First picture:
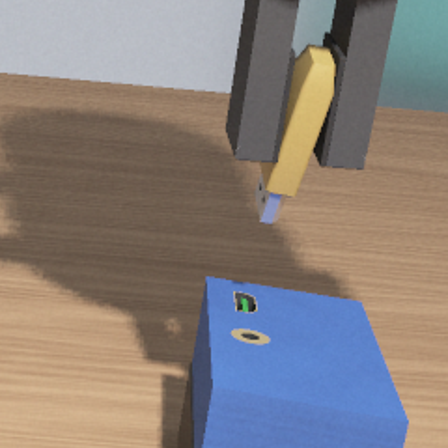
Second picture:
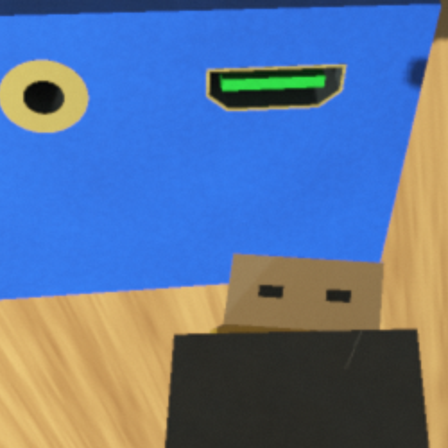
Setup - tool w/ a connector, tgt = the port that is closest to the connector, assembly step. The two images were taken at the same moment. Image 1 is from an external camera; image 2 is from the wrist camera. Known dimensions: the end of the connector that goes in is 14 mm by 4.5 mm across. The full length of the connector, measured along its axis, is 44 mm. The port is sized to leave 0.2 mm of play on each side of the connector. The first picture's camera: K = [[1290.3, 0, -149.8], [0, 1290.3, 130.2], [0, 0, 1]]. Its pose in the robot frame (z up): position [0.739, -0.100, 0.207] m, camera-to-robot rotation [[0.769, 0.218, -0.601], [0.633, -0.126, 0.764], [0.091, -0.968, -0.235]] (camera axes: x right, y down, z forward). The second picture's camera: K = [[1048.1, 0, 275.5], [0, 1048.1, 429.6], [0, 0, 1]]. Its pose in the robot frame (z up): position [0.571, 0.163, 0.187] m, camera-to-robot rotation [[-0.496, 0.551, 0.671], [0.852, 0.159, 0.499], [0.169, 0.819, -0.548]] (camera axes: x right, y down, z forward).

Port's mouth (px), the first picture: (245, 302)
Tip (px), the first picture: (265, 209)
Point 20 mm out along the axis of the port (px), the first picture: (258, 229)
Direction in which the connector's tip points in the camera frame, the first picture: [-0.14, 0.86, 0.49]
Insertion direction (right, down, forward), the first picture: [-0.09, 0.97, 0.24]
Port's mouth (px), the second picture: (275, 88)
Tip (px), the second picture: (308, 270)
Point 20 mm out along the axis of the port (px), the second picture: (310, 220)
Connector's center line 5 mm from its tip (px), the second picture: (303, 314)
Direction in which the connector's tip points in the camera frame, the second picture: [0.10, -0.88, 0.47]
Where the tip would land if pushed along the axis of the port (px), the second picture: (264, 95)
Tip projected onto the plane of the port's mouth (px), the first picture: (249, 304)
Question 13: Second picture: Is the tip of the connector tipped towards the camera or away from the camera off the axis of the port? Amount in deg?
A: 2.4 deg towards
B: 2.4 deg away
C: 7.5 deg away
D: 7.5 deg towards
A
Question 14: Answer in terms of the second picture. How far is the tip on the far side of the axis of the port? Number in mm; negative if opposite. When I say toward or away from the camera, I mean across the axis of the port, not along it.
0.5
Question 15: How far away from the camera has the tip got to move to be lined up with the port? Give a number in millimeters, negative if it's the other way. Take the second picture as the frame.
-0.5
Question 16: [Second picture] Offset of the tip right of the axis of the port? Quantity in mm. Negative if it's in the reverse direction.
-1.4
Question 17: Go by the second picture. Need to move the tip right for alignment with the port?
Yes
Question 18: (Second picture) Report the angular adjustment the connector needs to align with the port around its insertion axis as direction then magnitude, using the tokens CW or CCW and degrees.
CW 6.4
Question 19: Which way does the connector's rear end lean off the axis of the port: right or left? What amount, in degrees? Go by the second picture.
Left, 16.1 deg
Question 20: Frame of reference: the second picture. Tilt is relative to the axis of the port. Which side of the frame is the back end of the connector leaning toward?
Left
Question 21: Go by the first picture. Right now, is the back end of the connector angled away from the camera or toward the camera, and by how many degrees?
Toward the camera, 14.1 degrees
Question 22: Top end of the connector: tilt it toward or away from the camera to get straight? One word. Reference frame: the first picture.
away
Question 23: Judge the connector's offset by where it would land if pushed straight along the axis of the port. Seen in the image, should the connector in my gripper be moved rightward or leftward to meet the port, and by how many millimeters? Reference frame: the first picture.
Leftward, 1.0 mm
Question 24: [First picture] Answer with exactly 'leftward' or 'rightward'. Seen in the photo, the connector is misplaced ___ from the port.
rightward
